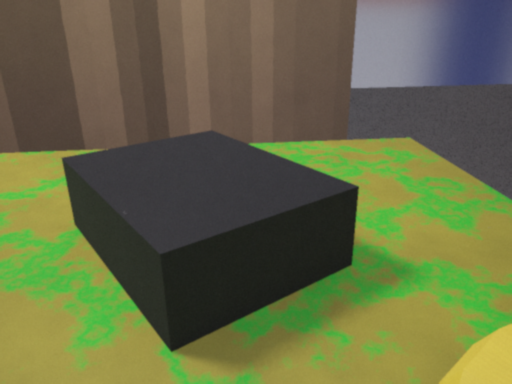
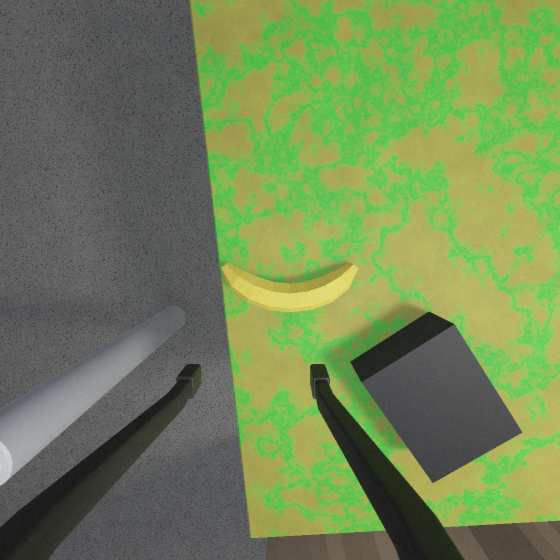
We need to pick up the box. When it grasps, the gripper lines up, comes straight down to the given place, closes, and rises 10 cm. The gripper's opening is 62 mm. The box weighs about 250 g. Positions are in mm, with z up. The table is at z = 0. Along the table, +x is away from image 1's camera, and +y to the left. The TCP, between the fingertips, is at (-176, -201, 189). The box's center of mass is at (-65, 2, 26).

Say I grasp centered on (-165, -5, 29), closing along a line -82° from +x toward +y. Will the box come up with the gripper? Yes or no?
No
